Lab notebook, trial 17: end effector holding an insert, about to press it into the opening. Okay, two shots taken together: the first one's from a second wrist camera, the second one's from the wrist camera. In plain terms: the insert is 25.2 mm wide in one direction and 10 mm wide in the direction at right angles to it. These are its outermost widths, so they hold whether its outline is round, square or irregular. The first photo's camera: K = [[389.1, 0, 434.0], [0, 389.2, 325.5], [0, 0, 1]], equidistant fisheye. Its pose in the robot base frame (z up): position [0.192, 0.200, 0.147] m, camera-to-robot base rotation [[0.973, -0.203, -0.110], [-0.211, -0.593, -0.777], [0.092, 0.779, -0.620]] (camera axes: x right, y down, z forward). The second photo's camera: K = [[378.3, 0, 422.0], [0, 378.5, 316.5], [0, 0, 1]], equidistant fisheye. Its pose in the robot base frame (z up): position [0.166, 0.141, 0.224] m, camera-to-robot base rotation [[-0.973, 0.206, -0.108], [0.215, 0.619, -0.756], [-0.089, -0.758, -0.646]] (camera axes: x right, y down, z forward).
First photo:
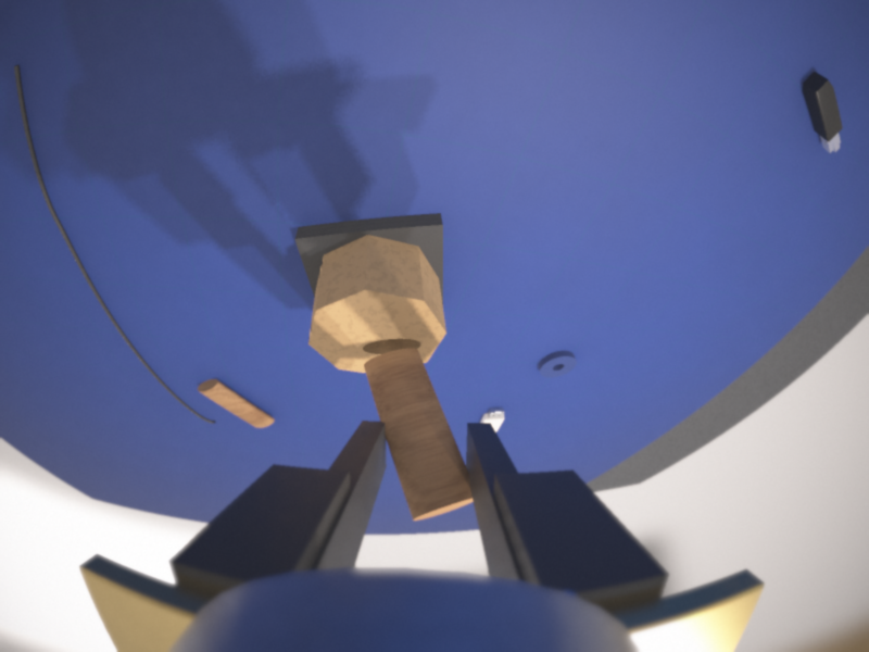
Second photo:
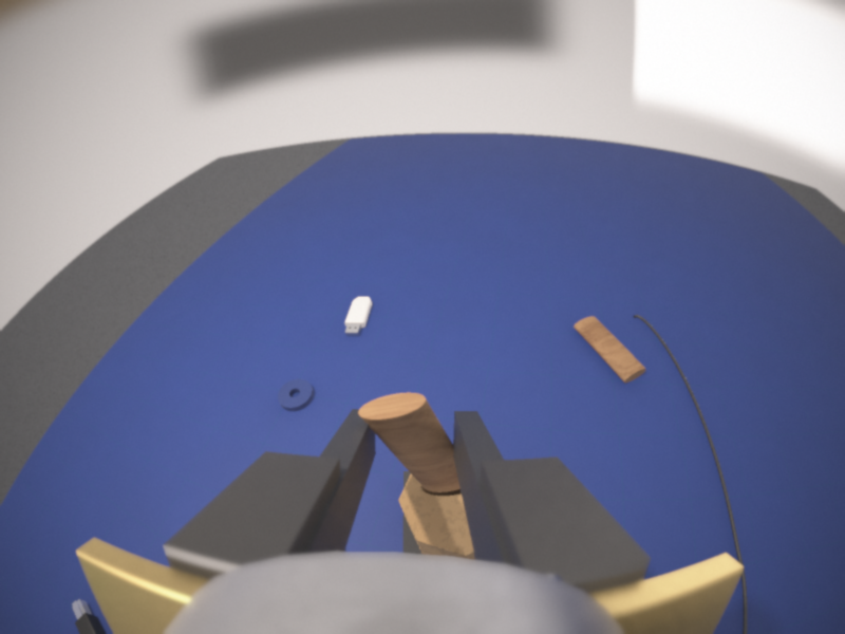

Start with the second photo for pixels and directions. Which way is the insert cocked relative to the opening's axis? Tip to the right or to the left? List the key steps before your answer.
Tip at [447, 482]
50 mm back along its center line: [411, 434]
If it were straight, that would be at [443, 428]
The difference has a component of 32.2 px to the left
At about 2.62 px/mm, that's 32.2 / 2.62 = 12.3 mm
Its rear end leans asin(12.3 / 50) = 14° that way, so its tip points to the right
Answer: right
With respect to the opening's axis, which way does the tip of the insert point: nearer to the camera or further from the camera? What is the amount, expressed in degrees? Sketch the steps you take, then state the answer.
Tip at [447, 482]
50 mm back along its center line: [411, 434]
If it were straight, that would be at [443, 428]
The difference has a component of 1.1 px nearer to the camera
At about 2.18 px/mm, that's 1.1 / 2.18 = 0.5 mm
Its rear end leans asin(0.5 / 50) = 1° that way, so its tip points further from the camera
Answer: further, 1°
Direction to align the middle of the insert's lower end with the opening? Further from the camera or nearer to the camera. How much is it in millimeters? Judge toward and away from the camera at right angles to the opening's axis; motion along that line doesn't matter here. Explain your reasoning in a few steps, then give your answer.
The second photo: tip at [447, 482], opening at [447, 485]
The first photo: tip at [391, 358], opening at [391, 346]
Let g be the gap along the axis, d the offset away from the second photo's camera, and s the offset to the right in the second photo
s ≈ 0.3 mm
In the second photo it looks 1.6 mm out along the axis: 0.41 g + 0.91 d = 1.6
In the first photo it looks 5.1 mm out along the axis: 0.81 g + 0.58 d + 0.06 s = 5.1
Solving: g = 7.4 mm, d = -1.6 mm
Answer: further, 1.6 mm
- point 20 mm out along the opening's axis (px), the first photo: [393, 384]
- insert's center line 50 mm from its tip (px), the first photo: [428, 460]
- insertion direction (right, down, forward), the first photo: [-0.09, -0.78, 0.62]
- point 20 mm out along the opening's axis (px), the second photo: [446, 468]
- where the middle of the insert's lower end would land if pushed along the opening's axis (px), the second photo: [448, 488]
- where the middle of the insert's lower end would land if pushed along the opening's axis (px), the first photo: [390, 344]
